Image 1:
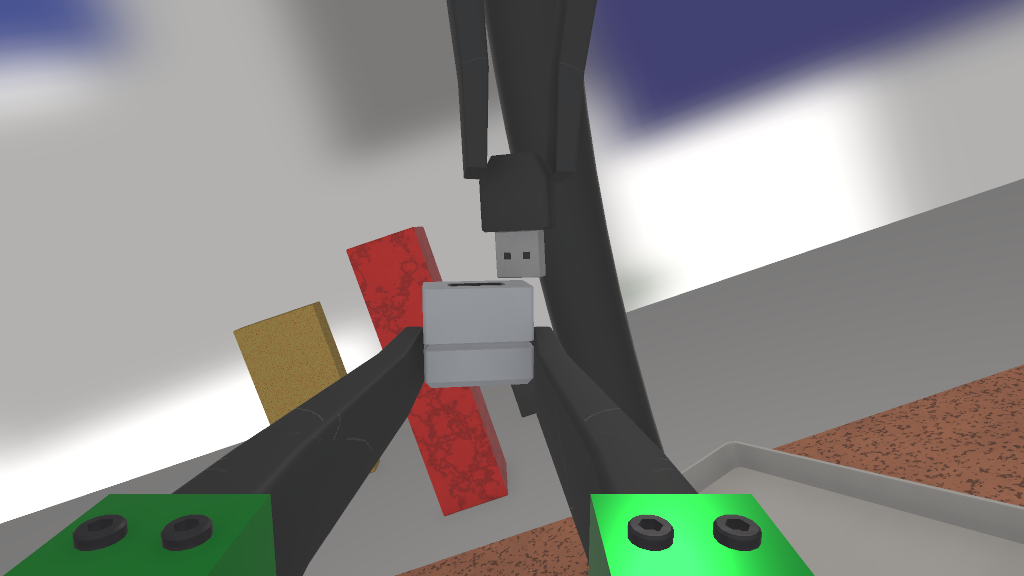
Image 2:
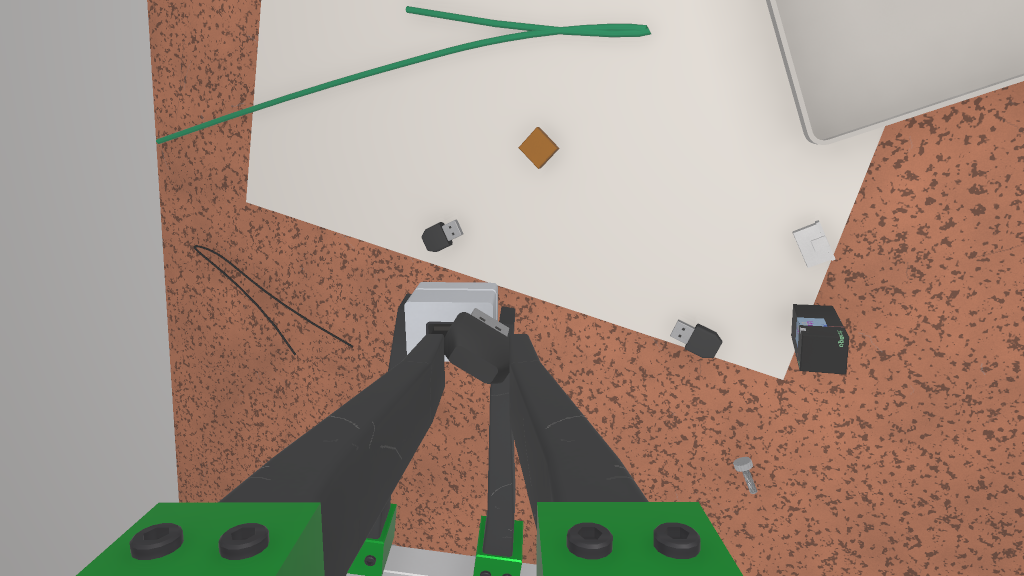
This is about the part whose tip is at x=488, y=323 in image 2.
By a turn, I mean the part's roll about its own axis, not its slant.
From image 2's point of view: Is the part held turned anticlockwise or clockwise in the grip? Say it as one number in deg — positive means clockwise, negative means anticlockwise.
31
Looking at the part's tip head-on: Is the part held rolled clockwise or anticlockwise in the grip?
anticlockwise
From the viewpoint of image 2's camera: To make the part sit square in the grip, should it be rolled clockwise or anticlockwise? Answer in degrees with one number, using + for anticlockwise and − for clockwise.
31
